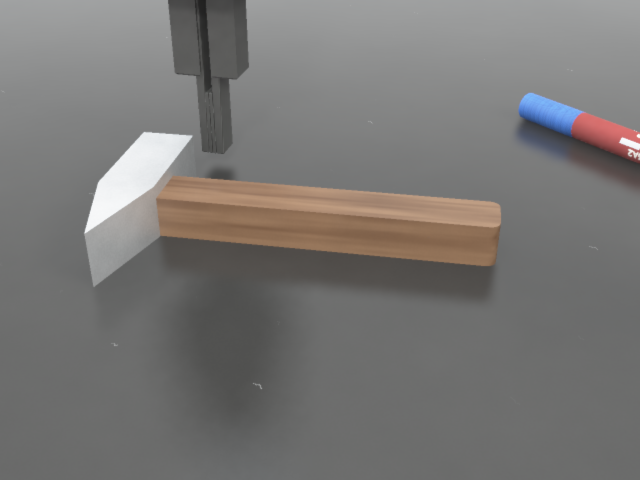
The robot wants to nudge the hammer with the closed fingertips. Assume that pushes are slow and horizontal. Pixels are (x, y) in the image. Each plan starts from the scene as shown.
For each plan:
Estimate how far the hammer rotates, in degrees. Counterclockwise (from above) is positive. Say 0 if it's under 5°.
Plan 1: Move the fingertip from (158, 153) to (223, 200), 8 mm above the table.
-29
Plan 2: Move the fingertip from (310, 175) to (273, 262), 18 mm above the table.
-45
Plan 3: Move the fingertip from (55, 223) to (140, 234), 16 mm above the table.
28
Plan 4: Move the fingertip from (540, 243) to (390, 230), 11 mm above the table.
0
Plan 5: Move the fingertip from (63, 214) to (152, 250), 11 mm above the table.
29
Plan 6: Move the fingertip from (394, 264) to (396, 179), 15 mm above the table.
27
